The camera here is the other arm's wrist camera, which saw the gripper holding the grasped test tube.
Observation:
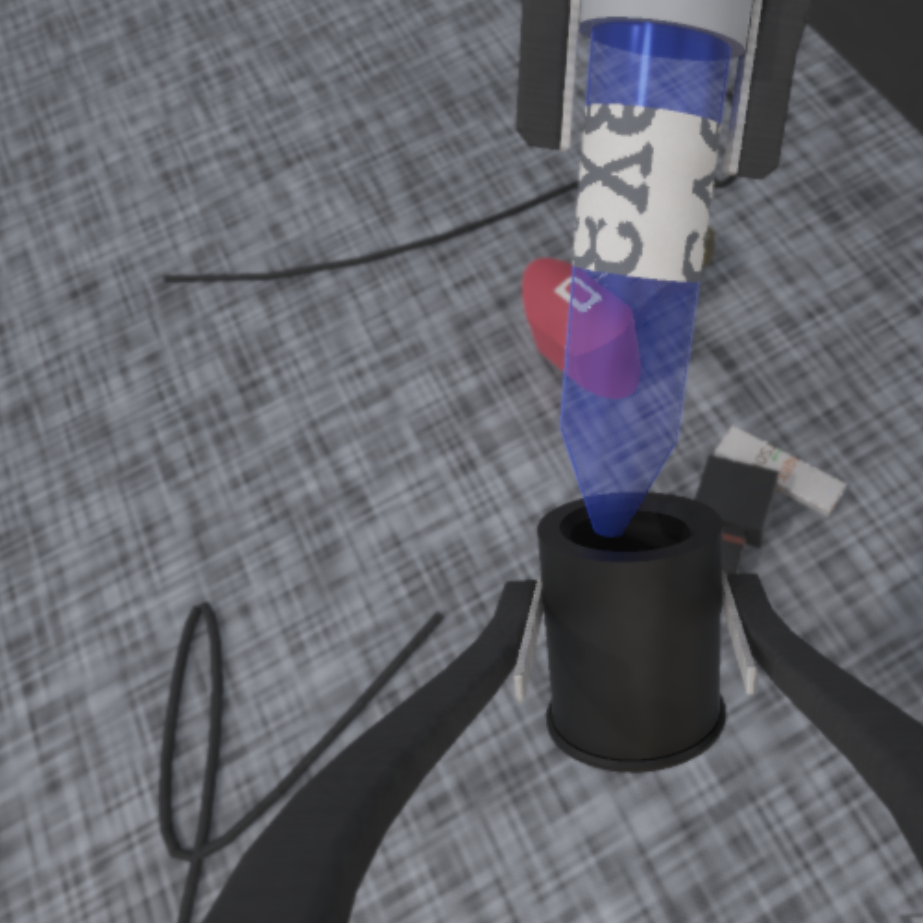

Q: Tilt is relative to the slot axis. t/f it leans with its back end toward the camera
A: false
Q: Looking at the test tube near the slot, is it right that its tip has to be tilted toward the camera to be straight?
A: No
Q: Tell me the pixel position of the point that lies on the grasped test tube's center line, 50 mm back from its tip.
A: [638, 253]
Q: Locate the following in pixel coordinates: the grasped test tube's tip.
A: [608, 531]
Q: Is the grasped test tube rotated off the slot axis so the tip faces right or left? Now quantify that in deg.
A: left, 8°
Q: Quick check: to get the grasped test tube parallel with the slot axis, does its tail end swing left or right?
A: left
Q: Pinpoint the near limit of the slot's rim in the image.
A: [631, 547]
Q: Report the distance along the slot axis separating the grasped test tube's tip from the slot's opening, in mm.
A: 0.8 mm
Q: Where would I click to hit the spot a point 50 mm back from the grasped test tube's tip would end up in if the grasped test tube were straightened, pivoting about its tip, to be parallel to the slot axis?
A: [595, 251]
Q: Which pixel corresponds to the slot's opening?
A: [630, 523]
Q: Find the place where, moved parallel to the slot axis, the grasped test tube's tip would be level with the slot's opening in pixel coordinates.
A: [608, 535]
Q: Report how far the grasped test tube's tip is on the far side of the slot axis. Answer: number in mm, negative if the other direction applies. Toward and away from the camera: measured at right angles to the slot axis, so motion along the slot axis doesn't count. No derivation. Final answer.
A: -5.8
